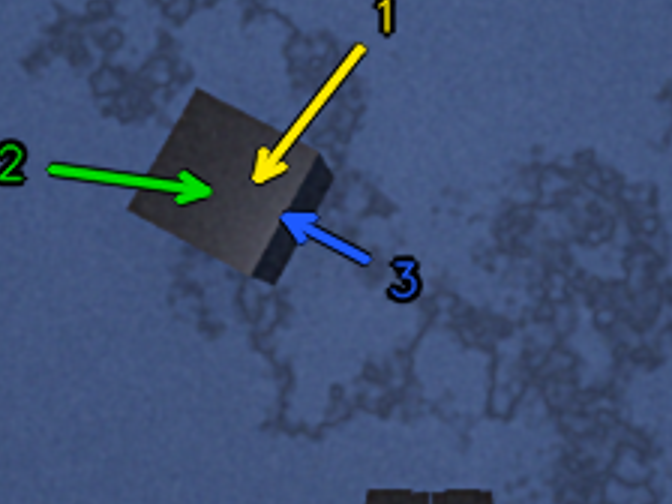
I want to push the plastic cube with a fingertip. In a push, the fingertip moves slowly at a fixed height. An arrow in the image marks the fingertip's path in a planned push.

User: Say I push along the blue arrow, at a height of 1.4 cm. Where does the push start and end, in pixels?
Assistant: From (365, 259) to (286, 217)

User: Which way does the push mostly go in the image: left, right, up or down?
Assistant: left

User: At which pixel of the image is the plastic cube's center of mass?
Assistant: (238, 192)

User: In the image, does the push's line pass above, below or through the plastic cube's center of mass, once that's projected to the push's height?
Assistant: Through it

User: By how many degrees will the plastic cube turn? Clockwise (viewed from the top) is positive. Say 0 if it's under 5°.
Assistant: 0
